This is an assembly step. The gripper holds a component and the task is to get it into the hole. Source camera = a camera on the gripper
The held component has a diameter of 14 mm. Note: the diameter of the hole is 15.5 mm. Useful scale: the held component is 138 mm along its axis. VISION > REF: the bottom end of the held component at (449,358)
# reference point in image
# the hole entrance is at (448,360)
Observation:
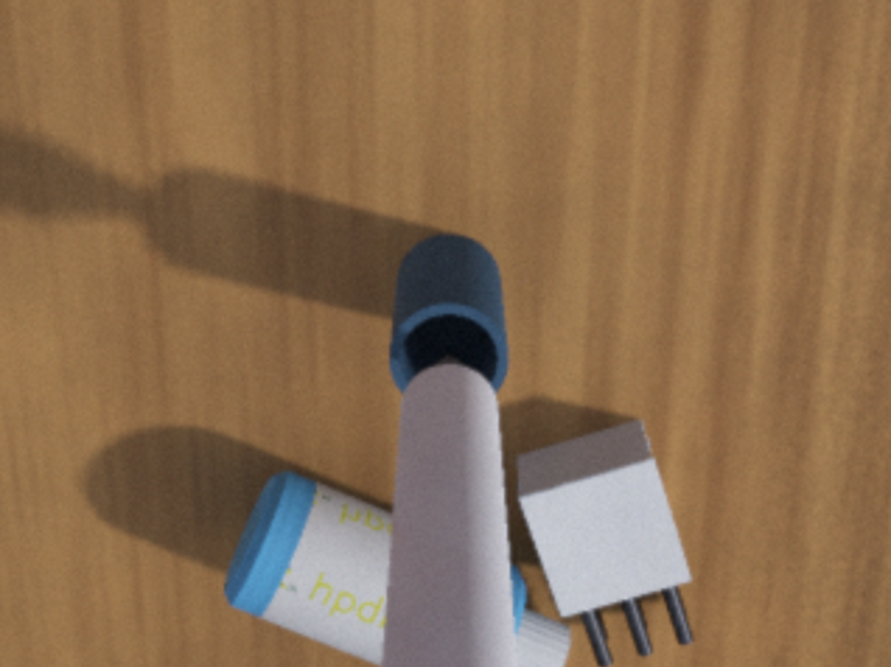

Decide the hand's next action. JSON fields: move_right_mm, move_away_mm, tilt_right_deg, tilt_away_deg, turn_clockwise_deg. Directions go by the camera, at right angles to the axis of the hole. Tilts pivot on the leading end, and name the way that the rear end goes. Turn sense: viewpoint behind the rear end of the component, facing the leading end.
{"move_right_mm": 0.0, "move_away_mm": 0.4, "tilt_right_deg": 0, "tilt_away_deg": 0, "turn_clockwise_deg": 0}
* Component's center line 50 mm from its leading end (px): (449,511)
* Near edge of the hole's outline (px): (448,314)
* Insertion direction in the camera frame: [0.00, -0.39, 0.92]
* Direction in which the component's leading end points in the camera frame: [0.00, -0.39, 0.92]
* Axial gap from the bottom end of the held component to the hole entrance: 0.2 mm
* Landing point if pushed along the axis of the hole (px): (449,357)
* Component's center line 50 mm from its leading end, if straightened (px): (449,511)
